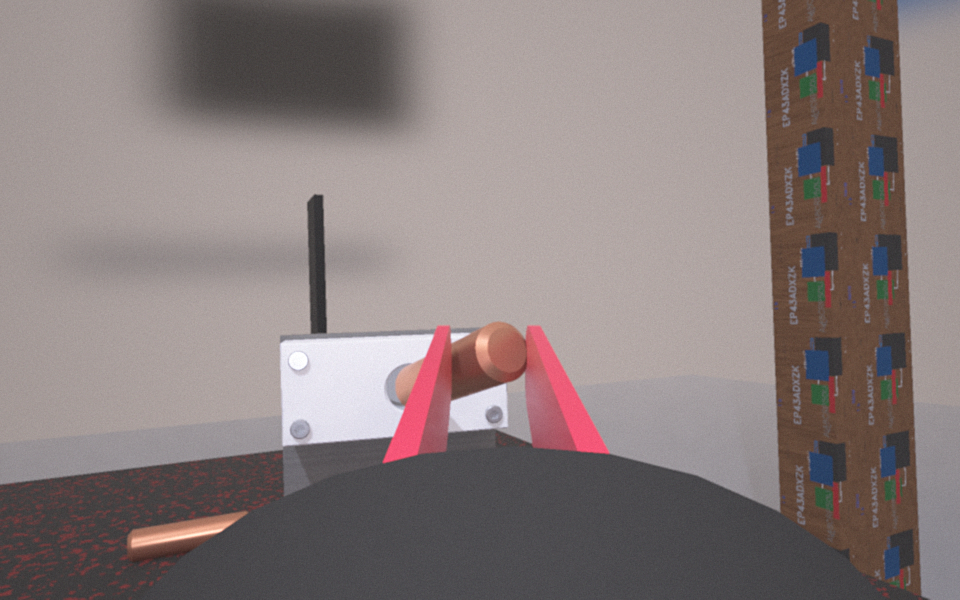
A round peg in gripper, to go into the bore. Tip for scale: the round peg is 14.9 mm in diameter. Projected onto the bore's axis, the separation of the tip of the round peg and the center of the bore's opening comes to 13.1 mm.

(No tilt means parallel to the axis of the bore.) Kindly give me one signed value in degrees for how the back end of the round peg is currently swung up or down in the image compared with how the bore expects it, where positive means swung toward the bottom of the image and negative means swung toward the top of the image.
-16°

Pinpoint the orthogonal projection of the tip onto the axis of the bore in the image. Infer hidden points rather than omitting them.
(415, 393)

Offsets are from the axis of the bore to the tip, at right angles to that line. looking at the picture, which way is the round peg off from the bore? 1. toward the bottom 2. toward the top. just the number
2

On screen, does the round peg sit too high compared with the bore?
Yes

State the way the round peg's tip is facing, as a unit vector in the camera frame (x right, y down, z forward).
[-0.48, 0.29, 0.83]

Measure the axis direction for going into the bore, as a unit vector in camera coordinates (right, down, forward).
[-0.25, 0.02, 0.97]

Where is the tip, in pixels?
(415, 388)

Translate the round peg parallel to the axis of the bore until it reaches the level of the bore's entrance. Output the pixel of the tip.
(409, 383)

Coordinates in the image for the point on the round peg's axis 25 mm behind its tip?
(449, 373)

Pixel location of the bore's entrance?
(409, 388)

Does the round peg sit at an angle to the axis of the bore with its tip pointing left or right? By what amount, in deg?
15° left

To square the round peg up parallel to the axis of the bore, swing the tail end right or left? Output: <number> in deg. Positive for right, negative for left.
-15
